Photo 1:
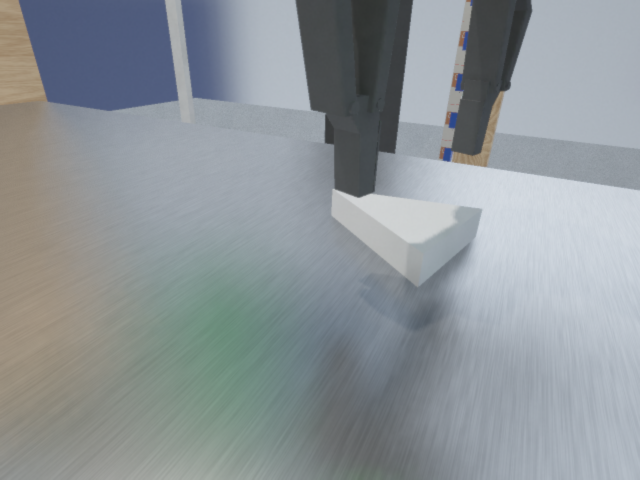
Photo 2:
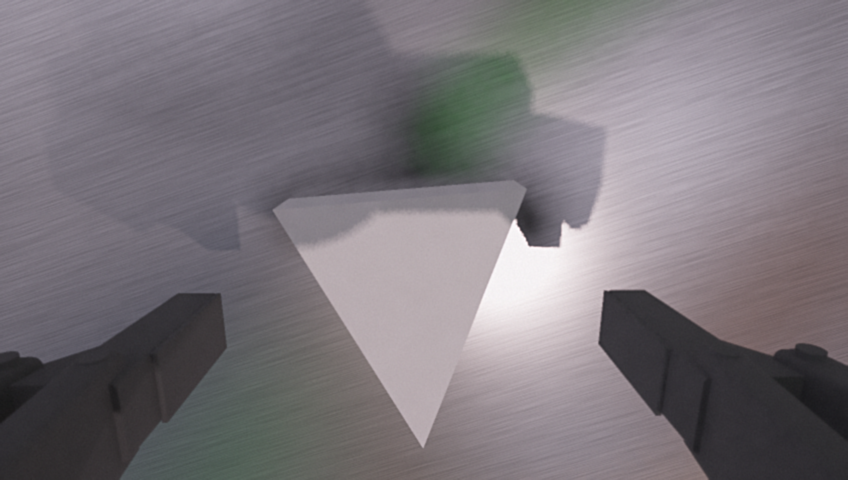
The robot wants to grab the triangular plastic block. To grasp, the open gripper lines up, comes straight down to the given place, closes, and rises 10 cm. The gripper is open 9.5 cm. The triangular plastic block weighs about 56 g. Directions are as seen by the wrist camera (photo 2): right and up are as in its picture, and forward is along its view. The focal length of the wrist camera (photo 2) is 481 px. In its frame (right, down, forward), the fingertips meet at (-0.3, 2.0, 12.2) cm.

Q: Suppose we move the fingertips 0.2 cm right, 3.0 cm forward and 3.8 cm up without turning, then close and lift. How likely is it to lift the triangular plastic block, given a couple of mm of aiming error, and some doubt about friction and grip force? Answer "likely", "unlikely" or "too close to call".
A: too close to call

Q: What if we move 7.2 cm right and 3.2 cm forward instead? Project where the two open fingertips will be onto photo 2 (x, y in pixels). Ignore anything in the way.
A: (494, 303) and (790, 301)

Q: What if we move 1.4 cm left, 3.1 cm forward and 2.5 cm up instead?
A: (220, 223) and (519, 222)

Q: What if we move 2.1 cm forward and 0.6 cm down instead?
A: (253, 330) and (574, 327)
